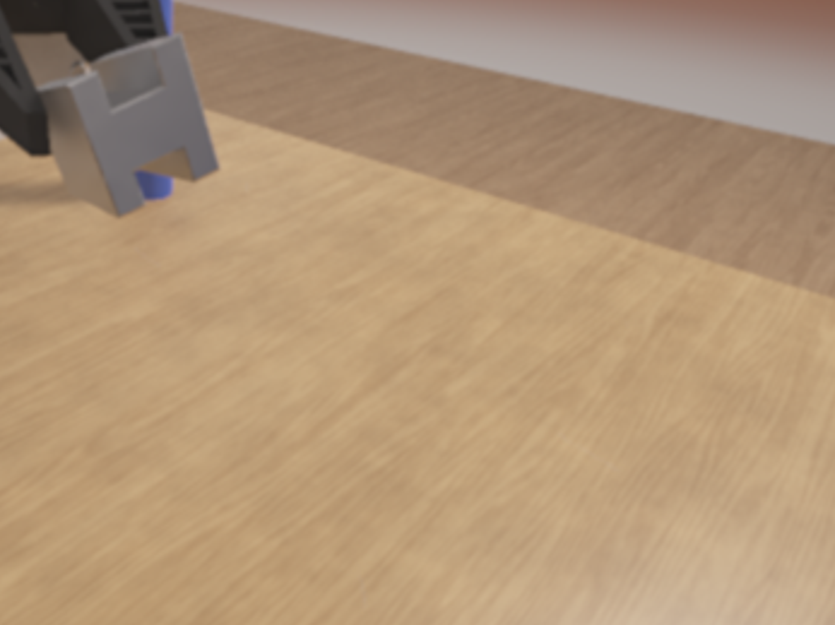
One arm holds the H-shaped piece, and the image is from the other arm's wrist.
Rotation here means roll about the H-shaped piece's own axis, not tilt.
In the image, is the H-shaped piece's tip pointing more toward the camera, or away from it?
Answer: toward
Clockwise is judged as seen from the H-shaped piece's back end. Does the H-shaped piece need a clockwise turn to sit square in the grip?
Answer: no
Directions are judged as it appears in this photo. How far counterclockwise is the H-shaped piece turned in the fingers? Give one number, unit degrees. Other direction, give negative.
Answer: +18
